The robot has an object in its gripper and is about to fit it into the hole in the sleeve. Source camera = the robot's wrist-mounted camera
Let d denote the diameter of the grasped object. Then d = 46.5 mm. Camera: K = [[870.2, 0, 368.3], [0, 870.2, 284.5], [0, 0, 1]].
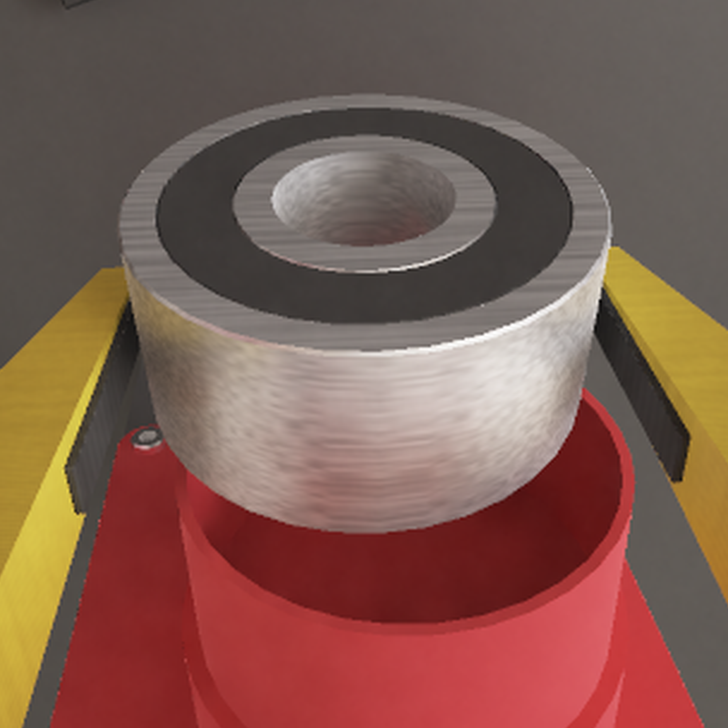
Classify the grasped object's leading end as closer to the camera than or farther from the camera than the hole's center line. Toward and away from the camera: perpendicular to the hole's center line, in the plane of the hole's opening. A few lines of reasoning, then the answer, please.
Leading end at (366, 359), hole at (402, 448)
Gap along the axis ≈ 8.5 mm
Pushed straight in, it lands at (367, 421)
Its miss has a component of 27.9 px farther from the camera
Scale that way ≈ 5.64 px/mm
Offset = 27.9 / 5.64 = 4.9 mm
Answer: farther
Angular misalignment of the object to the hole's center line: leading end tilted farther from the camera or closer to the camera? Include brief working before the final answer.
If it were straight, the object would be seen about 56° from end-on
It's seen about 49° from end-on
Its tail end leans 56 - 49 = 7° closer to the camera, so its leading end points farther from the camera
Answer: farther
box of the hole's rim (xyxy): [187, 334, 622, 624]
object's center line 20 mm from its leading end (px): (364, 204)
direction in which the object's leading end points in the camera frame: [0.01, 0.80, 0.60]
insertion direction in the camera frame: [0.02, 0.87, 0.49]
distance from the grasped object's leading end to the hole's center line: 6.3 mm
